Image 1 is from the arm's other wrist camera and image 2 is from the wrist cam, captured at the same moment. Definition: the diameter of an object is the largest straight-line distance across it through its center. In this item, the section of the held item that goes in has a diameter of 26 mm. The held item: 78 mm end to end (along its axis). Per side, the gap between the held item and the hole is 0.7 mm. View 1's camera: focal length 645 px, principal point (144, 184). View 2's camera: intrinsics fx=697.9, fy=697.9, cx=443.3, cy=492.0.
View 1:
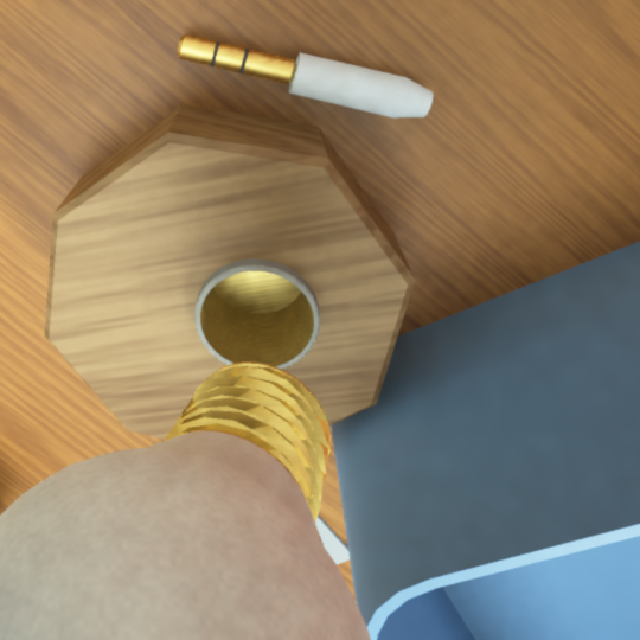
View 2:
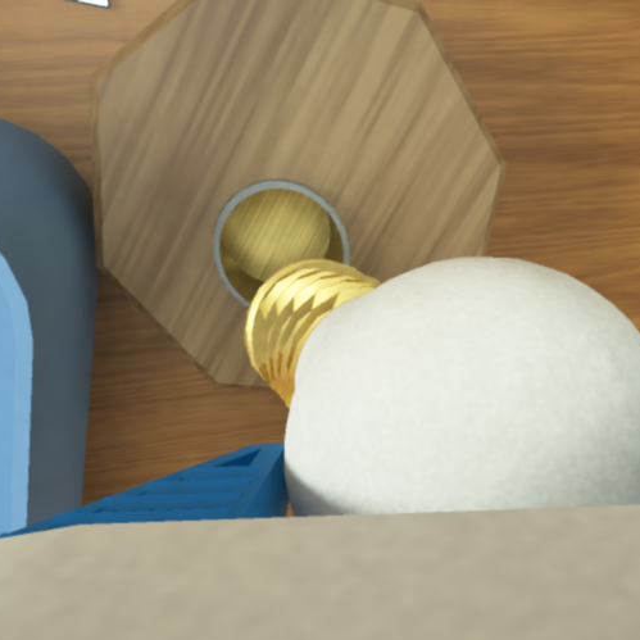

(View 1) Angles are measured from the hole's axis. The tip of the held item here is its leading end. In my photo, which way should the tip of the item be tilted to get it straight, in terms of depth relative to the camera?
Toward the camera
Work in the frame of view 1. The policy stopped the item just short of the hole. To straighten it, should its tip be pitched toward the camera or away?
Its tip should be pitched toward the camera.
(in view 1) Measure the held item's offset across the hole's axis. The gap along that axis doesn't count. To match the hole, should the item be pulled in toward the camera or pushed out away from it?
Pushed out
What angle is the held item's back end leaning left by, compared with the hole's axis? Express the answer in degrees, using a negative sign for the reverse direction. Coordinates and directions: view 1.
+12
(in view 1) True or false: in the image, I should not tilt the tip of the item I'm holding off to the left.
False
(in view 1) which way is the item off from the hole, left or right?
right
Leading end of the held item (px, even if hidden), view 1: (259, 425)
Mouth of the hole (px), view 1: (256, 321)
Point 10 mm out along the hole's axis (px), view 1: (255, 344)
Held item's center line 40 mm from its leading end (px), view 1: (193, 585)
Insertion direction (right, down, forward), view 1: [0.17, -0.35, 0.92]
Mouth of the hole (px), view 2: (282, 253)
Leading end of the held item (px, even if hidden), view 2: (313, 329)
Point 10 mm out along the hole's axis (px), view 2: (285, 264)
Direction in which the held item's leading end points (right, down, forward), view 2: [-0.51, -0.46, 0.73]
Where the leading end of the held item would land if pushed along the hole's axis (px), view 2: (295, 269)
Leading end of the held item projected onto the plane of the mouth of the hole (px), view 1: (260, 306)
